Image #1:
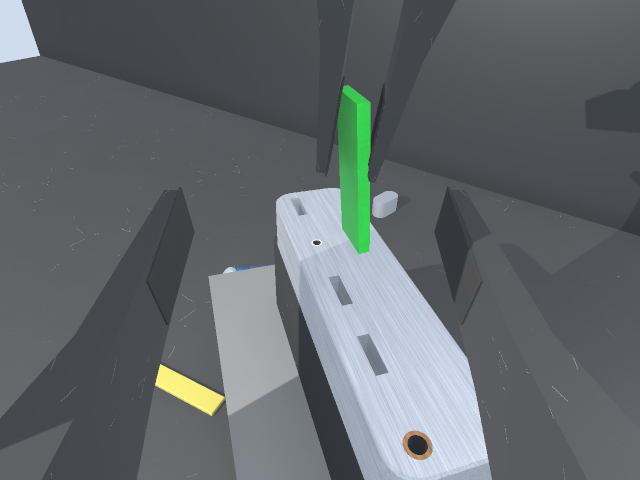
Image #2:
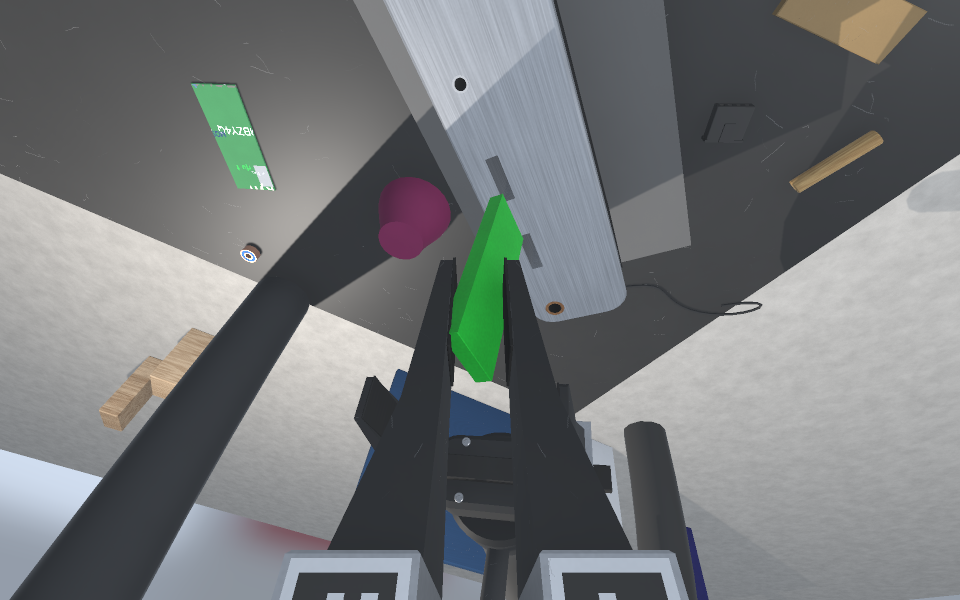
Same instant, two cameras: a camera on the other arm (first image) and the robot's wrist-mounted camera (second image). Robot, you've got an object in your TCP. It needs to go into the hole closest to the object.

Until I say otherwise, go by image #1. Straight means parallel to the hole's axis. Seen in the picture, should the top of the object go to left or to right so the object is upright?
right
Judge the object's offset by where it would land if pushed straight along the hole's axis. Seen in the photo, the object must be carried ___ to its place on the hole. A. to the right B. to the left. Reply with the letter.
B
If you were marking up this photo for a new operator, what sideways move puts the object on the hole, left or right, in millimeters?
Left, 5 mm
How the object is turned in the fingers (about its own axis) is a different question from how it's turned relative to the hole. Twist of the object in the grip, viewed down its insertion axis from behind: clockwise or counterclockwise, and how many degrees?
Counterclockwise 25.5°
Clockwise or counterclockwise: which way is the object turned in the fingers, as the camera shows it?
counterclockwise
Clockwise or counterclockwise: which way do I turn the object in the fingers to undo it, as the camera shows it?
clockwise
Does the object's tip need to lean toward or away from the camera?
It needs to lean toward the camera.
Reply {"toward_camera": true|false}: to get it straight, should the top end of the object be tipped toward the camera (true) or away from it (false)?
{"toward_camera": false}
